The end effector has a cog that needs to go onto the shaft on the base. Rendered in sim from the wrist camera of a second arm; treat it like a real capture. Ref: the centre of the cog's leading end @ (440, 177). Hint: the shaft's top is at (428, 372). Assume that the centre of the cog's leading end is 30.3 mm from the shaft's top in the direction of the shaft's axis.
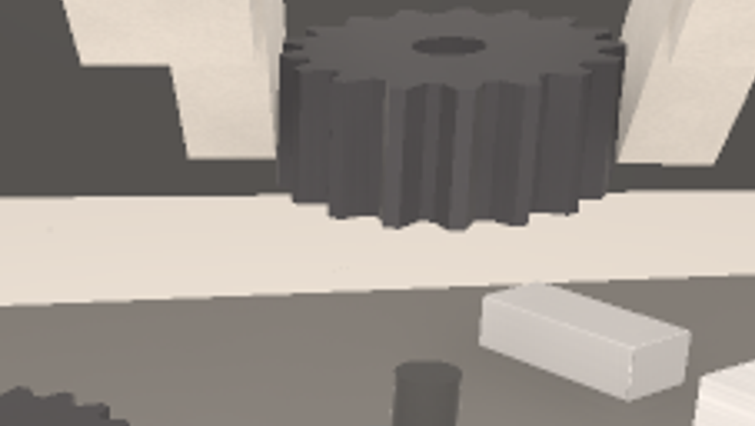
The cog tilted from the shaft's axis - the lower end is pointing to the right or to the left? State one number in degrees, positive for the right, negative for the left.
0.8
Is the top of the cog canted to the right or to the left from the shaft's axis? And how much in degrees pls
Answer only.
Left, 0.8°
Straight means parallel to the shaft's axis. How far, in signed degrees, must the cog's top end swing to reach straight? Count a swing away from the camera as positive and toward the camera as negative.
+2.7°
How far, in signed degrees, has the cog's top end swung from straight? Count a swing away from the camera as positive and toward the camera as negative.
-2.7°
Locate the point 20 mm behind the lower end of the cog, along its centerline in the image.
(448, 46)
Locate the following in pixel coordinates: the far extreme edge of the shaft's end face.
(429, 360)
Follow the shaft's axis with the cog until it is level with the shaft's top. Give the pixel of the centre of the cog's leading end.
(426, 360)
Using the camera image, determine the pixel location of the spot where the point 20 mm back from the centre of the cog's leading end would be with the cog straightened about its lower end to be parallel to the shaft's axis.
(450, 45)
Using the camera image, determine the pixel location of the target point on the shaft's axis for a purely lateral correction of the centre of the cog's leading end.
(443, 186)
